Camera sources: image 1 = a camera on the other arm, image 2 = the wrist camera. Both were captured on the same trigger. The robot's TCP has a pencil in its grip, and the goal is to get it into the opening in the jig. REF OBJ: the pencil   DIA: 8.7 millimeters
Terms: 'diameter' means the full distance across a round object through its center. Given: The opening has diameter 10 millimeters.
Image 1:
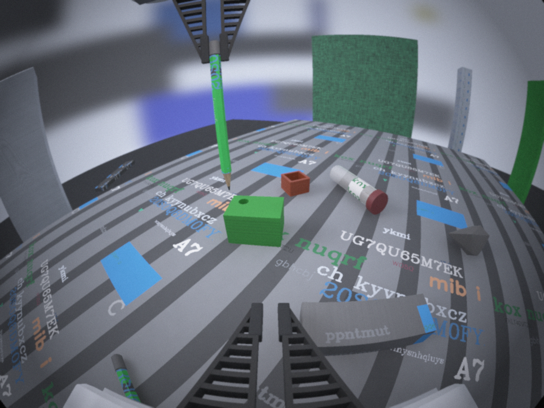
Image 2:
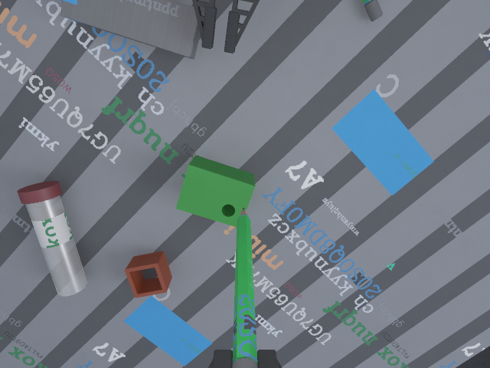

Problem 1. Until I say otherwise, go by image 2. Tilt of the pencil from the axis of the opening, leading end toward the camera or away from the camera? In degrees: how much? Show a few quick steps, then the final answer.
If it were straight, the pencil would be seen about 22° from end-on
It's seen about 27° from end-on
Its back end leans 27 - 22 = 5° away from the camera, so its leading end points toward the camera
So: toward, 5 degrees
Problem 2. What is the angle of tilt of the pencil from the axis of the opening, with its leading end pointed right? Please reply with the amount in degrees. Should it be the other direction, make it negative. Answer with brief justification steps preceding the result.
Leading end at (243, 208)
50 mm back along its center line: (243, 251)
If it were straight, that would be at (243, 243)
The difference has a component of 1.3 px right
At about 1.89 px/mm, that's 1.3 / 1.89 = 0.7 mm
Its back end leans asin(0.7 / 50) = 1° that way, so its leading end points left
So: -1
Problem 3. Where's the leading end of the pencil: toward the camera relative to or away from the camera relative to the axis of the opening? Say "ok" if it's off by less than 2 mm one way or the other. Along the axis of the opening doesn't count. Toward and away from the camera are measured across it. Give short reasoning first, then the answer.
Image 2: leading end at (243, 208), opening at (228, 210)
Image 1: leading end at (229, 190), opening at (243, 201)
Let g be the gap along the axis, d the offset away from image 2's camera, and s the offset to the right in image 2
s ≈ 10.7 mm
In image 2 it looks -3.1 mm out along the axis: 0.39 g + 0.92 d - 0.06 s = -3.1
In image 1 it looks 11.1 mm out along the axis: 0.86 g + 0.5 d + 0.03 s = 11.1
Solving: g = 18.7 mm, d = -10.6 mm
So: toward
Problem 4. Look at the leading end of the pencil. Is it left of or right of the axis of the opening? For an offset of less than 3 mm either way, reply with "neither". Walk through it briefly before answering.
Leading end at (243, 208), opening at (228, 210)
Gap along the axis ≈ 18.6 mm
Pushed straight in, it lands at (243, 198)
Its miss has a component of 14.3 px right
Scale that way ≈ 1.34 px/mm
Offset = 14.3 / 1.34 = 10.7 mm
So: right
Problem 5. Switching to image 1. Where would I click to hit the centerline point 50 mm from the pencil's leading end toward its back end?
(221, 133)
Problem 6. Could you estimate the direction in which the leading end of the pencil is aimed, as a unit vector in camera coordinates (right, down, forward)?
[0.06, 0.90, 0.42]
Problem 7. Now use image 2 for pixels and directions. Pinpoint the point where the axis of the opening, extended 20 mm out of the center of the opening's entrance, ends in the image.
(226, 221)
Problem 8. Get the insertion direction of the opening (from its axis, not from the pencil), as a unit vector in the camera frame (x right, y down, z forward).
[0.00, -0.30, 0.95]
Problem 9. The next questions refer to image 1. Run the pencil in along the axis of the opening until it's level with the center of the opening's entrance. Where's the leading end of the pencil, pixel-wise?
(232, 208)
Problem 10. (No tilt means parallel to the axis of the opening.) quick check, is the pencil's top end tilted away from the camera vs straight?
yes
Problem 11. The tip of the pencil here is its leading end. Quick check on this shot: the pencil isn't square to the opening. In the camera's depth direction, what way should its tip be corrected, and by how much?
Away from the camera, 5°
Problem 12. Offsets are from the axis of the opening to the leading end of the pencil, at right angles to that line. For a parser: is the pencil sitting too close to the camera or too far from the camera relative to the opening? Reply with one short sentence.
It is too close to the camera.
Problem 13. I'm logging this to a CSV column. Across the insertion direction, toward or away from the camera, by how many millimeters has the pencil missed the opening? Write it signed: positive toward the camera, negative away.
9.4
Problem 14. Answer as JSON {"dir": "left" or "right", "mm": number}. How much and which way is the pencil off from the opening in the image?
{"dir": "left", "mm": 11.6}
